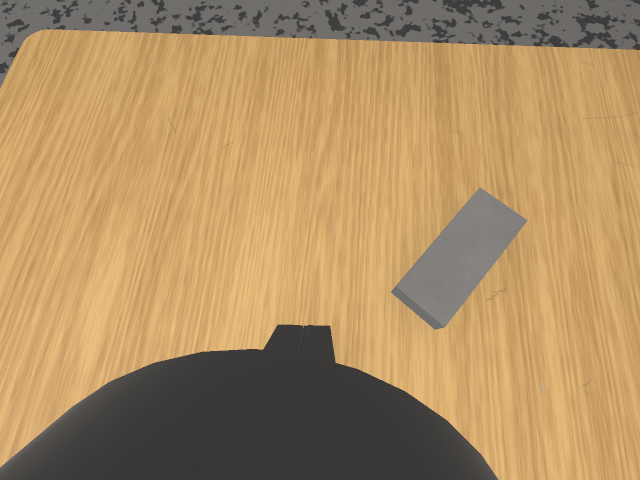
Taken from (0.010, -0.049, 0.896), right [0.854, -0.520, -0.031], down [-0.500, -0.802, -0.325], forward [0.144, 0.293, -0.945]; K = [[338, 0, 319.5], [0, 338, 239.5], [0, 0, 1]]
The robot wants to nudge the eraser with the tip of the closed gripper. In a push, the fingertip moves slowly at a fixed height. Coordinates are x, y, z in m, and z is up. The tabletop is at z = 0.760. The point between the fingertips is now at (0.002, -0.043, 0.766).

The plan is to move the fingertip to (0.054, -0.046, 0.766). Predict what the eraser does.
It slides along with almost no turn.

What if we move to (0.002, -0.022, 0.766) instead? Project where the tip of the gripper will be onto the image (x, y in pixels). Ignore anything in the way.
(276, 304)

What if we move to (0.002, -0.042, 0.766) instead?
(302, 349)

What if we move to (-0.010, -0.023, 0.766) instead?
(250, 323)
